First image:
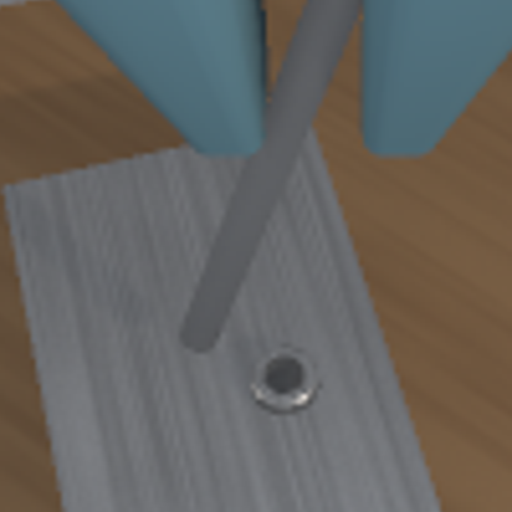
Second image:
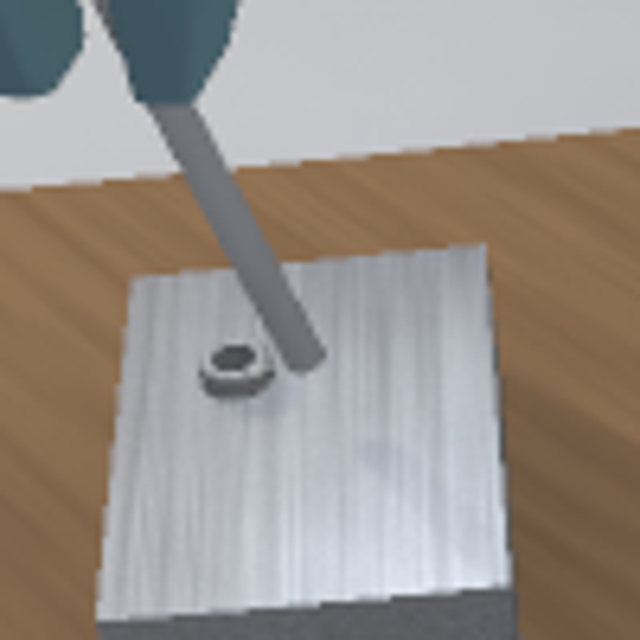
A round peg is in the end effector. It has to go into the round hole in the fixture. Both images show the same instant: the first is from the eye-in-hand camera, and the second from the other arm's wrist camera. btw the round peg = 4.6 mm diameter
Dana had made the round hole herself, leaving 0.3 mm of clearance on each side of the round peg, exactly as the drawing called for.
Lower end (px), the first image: (198, 336)
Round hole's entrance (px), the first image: (283, 374)
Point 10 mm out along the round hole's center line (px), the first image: (279, 333)
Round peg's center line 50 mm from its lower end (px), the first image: (309, 65)
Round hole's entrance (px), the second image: (233, 358)
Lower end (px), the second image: (307, 361)
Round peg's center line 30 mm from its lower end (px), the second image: (190, 141)
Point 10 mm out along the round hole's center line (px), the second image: (220, 286)
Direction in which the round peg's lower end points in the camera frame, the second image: [0.36, 0.84, 0.39]
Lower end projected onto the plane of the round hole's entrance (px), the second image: (311, 384)
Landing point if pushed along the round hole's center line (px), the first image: (201, 349)

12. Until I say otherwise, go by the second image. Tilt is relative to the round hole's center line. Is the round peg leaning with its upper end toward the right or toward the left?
Its upper end is leaning toward the left.

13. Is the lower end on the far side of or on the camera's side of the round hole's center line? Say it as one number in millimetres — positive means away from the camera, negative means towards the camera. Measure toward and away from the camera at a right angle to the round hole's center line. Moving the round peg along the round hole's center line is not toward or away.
-7.3

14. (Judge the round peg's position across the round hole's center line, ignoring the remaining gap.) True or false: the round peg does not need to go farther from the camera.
False

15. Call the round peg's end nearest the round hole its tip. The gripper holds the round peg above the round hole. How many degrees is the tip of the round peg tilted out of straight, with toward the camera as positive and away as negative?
+6°
